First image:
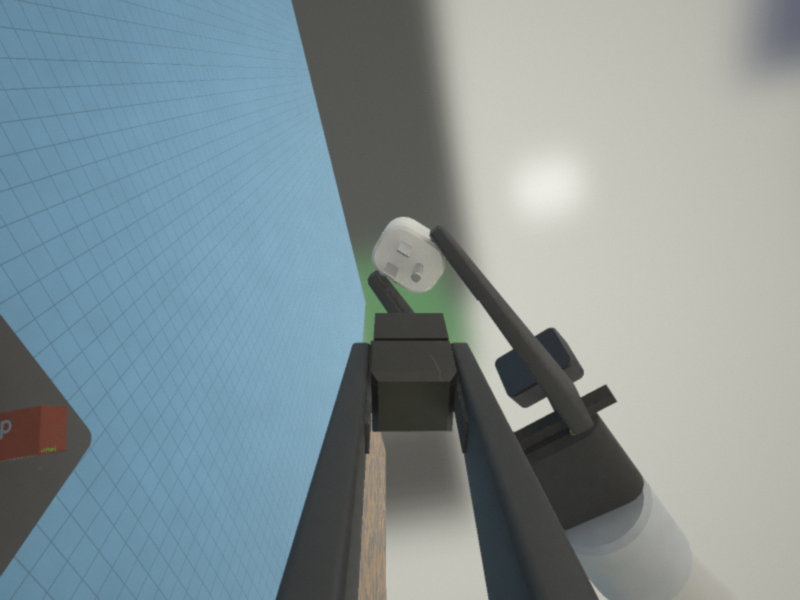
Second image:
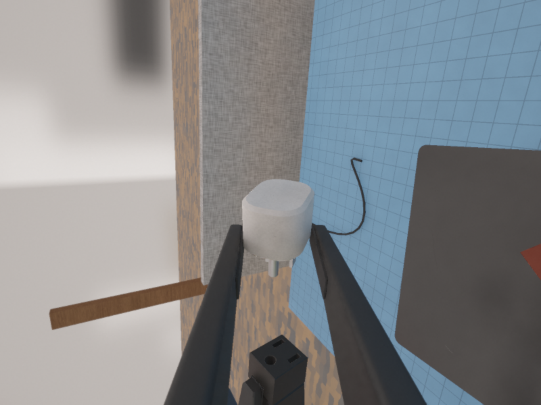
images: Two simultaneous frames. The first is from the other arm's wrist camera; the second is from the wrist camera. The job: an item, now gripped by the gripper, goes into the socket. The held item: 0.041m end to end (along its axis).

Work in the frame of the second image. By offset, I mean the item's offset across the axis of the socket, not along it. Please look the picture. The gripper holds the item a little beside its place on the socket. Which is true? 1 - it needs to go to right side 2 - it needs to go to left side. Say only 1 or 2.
1
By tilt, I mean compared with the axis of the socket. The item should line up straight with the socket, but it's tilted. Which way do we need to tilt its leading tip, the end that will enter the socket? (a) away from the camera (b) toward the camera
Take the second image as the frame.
b
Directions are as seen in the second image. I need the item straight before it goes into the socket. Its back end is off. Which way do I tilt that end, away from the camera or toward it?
Away from the camera.
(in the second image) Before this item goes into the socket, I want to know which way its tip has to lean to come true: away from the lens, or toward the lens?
Toward the lens
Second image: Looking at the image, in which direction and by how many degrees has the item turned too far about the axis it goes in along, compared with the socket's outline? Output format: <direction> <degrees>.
counterclockwise 30.4
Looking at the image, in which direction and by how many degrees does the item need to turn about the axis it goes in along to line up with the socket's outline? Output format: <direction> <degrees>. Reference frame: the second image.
clockwise 30.4
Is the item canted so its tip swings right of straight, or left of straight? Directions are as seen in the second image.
Right
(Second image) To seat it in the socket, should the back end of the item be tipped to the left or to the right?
right
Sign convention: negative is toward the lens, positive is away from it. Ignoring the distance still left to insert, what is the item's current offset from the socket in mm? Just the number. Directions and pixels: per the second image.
4.4
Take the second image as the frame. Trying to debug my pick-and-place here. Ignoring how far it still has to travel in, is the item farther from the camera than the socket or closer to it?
Farther
